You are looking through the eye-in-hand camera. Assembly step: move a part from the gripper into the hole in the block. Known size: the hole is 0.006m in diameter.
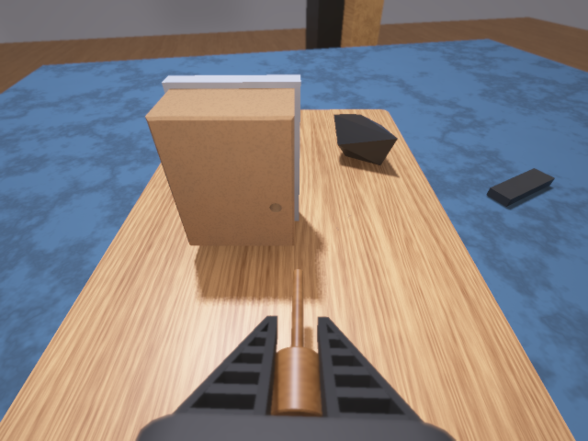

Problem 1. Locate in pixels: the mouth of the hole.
[275, 207]
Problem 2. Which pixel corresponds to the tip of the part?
[298, 271]
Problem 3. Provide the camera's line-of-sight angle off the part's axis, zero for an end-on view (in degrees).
53.0
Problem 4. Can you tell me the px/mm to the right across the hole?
2.0
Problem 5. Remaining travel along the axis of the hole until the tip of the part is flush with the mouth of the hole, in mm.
33 mm
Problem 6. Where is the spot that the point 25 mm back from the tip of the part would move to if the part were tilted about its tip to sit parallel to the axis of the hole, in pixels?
[298, 325]
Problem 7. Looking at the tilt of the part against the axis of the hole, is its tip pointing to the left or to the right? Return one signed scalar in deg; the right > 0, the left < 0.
0.9
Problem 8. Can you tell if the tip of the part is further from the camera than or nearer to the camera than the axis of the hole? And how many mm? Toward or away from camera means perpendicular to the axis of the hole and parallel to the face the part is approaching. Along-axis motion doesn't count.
9 mm further
